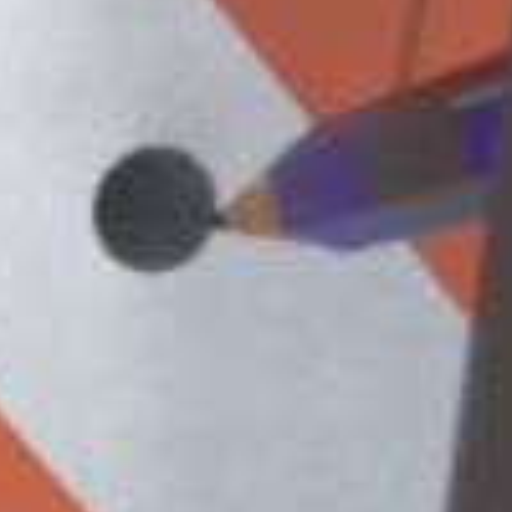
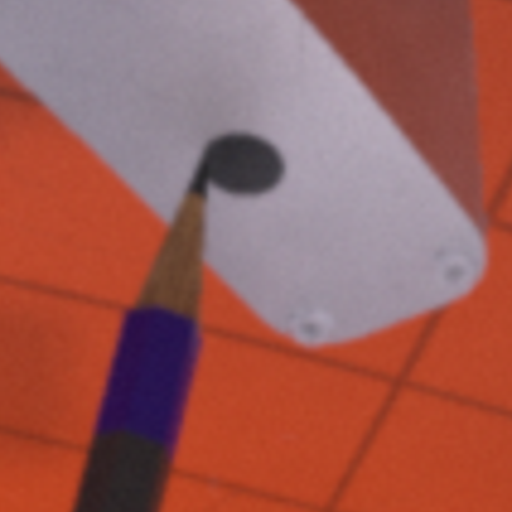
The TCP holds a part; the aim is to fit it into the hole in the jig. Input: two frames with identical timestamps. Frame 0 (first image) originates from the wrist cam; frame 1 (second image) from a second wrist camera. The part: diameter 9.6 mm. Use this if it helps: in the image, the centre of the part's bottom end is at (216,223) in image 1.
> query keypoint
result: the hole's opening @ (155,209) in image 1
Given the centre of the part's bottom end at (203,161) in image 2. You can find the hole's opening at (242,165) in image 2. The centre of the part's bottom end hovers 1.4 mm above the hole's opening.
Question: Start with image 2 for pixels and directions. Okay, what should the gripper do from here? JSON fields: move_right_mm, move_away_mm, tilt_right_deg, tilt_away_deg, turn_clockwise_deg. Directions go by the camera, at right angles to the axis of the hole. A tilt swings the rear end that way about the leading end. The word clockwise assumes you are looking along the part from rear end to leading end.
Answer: {"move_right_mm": 4.6, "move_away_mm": 0.9, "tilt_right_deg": 5, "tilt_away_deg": -16, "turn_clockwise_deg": 0}
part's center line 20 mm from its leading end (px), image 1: (312,193)
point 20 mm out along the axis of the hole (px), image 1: (219,254)
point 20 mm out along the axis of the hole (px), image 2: (230,280)
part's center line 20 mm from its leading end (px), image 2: (169,303)
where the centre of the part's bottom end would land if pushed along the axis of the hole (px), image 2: (204,154)
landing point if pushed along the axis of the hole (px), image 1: (211,220)
